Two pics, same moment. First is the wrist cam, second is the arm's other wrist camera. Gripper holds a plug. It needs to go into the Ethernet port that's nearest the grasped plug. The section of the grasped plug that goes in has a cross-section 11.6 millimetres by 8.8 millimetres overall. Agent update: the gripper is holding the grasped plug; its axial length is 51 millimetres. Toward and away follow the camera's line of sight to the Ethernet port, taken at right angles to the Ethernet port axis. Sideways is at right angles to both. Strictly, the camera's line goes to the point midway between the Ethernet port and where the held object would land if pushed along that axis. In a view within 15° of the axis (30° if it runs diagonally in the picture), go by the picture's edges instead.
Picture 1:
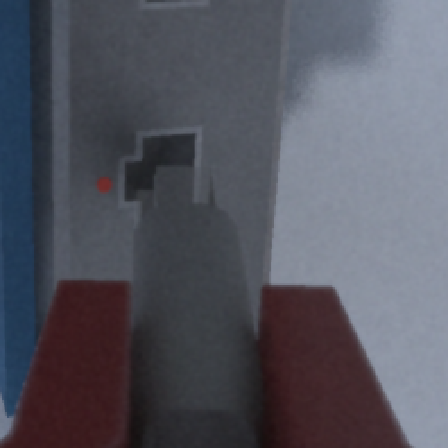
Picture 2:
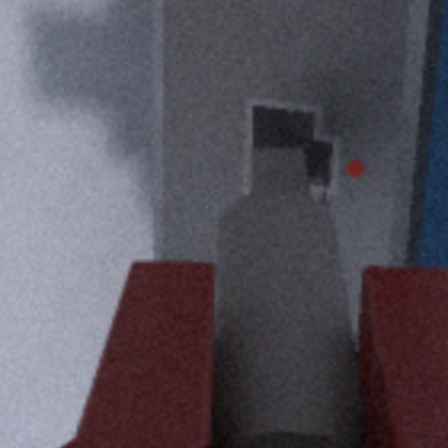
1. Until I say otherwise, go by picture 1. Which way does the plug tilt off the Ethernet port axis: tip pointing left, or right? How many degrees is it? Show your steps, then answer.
Tip at [181, 208]
30 mm back along its center line: [189, 339]
If it were straight, that would be at [272, 335]
The difference has a component of 79.6 px left
At about 9.66 px/mm, that's 79.6 / 9.66 = 8.2 mm
Its back end leans asin(8.2 / 30) = 16° that way, so its tip points right
=> Right, 16°
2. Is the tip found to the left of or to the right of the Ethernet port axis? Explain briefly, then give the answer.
Tip at [181, 208], Ethernet port at [167, 178]
Gap along the axis ≈ 9.7 mm
Pushed straight in, it lands at [158, 177]
Its miss has a component of 9.0 px left
Scale that way ≈ 7.41 px/mm
Offset = 9.0 / 7.41 = 1.2 mm
=> Left
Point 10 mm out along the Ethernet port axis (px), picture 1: [191, 210]
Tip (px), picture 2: [271, 196]
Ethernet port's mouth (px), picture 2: [281, 157]
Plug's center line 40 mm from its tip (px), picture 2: [284, 417]
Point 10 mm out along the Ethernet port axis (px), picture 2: [259, 194]
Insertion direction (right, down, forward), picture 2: [0.30, -0.39, 0.87]
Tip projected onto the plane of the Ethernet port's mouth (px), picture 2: [292, 161]
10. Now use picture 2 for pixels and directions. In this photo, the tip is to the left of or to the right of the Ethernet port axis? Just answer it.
Right
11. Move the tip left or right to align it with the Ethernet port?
Left
